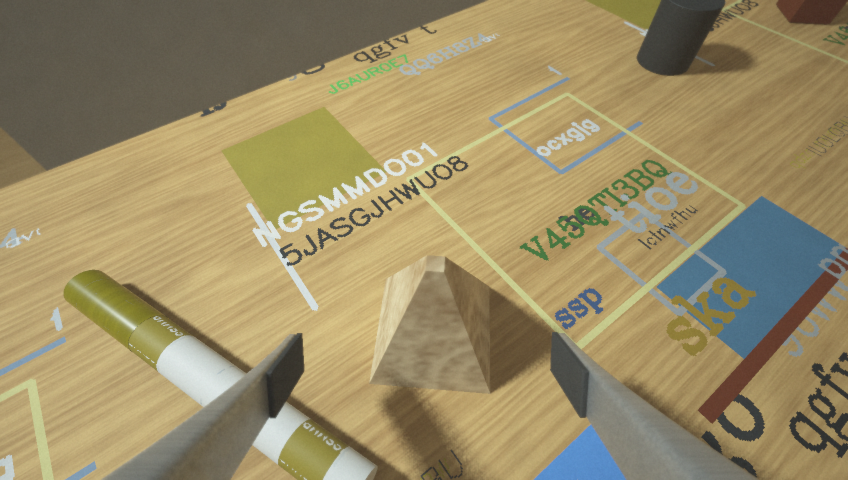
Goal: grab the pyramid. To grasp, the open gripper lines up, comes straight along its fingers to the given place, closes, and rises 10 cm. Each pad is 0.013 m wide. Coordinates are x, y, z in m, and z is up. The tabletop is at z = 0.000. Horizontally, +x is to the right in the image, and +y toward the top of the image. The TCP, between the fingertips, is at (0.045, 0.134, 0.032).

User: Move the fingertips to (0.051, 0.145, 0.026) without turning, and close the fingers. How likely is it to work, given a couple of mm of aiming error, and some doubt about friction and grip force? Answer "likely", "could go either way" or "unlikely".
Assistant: could go either way

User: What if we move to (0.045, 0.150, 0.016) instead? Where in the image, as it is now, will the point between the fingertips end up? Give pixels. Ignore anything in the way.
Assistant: (426, 322)

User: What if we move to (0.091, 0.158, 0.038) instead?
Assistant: (563, 273)

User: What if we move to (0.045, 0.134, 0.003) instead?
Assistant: (427, 378)
